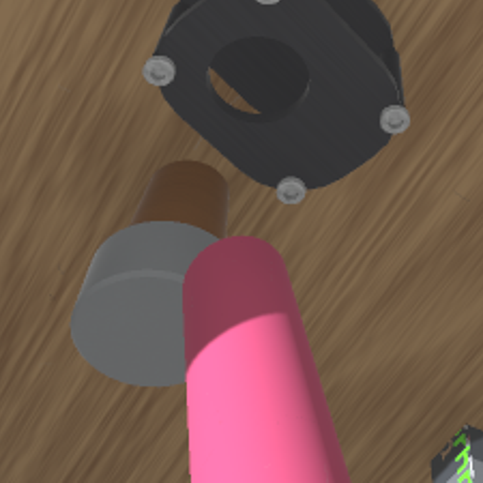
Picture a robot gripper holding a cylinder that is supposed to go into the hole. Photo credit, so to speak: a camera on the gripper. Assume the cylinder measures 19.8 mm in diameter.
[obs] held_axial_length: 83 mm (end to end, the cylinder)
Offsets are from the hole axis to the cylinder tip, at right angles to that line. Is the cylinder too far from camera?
Yes
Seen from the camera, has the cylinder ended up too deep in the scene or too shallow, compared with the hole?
Too deep
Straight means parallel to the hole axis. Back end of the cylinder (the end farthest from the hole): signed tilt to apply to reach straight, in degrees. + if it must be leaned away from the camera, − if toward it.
19°
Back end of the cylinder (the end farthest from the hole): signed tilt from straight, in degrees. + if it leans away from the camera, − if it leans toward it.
-19°
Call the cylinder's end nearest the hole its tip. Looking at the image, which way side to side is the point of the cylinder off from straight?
Left
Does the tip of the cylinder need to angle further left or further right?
Further right
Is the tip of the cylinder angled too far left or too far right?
Too far left
